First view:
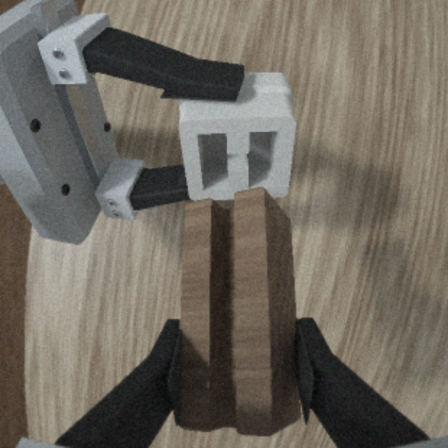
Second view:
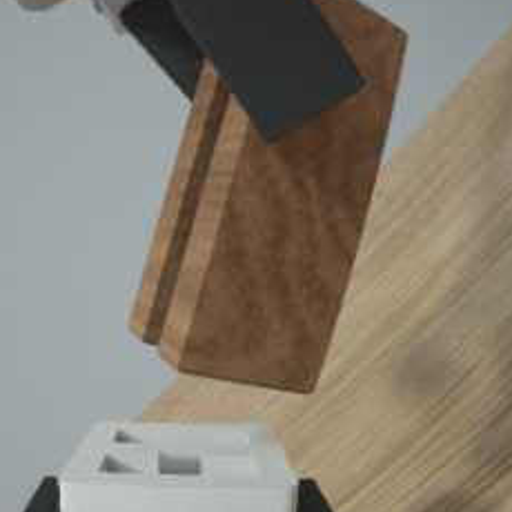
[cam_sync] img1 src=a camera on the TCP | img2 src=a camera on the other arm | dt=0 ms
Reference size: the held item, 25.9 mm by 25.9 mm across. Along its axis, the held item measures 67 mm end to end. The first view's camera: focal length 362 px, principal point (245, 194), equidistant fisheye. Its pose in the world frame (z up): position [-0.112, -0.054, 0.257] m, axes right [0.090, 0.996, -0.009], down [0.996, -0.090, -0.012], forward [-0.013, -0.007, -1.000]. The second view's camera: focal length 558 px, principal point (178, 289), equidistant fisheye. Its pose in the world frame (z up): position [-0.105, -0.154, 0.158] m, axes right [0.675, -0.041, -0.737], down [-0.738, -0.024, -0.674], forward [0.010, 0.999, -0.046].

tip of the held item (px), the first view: (240, 210)
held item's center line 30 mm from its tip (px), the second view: (262, 199)
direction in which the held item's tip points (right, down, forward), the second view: [-0.28, 0.96, 0.07]
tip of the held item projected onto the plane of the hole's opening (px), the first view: (238, 175)
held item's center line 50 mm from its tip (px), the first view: (242, 369)
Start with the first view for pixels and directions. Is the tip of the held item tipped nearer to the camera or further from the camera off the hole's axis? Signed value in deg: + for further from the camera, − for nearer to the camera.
-15
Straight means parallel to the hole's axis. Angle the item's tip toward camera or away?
away
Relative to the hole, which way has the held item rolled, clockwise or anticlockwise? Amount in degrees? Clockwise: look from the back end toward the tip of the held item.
anticlockwise, 24°
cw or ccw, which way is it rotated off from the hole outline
ccw
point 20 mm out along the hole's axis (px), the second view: (181, 341)
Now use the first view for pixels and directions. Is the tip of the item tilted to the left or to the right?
The tip is tilted to the right.
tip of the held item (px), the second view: (214, 363)
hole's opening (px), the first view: (238, 162)
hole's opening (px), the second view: (180, 450)
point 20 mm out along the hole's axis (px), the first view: (241, 206)
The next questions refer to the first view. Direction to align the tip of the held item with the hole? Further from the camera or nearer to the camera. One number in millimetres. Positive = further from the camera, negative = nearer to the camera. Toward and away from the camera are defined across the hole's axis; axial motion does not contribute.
-5.9
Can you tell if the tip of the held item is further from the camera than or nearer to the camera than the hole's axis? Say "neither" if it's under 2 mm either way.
further
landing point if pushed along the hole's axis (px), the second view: (213, 450)
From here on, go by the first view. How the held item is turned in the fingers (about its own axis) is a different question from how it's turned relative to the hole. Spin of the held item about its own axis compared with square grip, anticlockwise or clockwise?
anticlockwise
